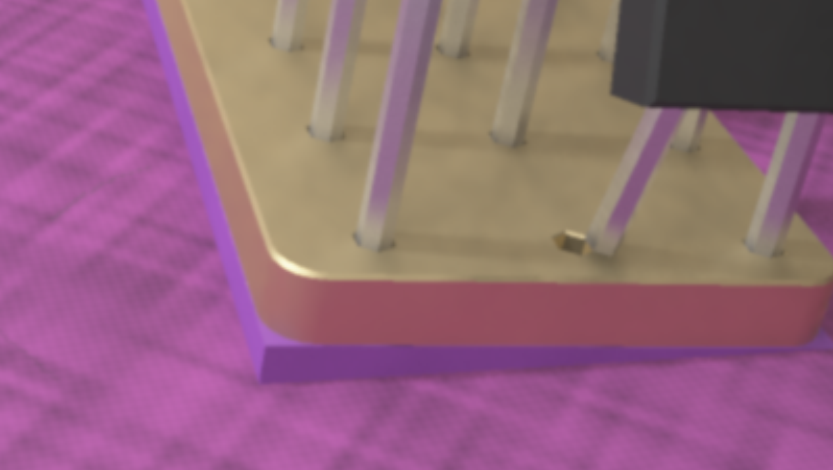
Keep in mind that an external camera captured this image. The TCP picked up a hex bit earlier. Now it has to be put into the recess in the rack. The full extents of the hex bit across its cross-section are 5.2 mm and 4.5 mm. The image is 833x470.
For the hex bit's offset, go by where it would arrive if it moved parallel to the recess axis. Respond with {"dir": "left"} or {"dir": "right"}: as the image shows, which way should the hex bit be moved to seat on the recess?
{"dir": "left"}
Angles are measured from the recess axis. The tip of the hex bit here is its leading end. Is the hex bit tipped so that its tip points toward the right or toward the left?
Its tip points toward the left.
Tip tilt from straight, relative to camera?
7.4° away from the camera.
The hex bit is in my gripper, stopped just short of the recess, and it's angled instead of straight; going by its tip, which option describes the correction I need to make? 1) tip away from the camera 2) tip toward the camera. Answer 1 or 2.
2
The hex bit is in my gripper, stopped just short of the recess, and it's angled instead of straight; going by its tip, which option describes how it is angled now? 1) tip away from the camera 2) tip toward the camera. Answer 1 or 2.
1
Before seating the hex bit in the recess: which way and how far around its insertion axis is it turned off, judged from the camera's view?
counterclockwise 12.7°
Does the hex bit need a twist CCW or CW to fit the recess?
It needs a 12.7° twist CW.
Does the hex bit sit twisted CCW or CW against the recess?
It sits twisted 12.7° CCW.
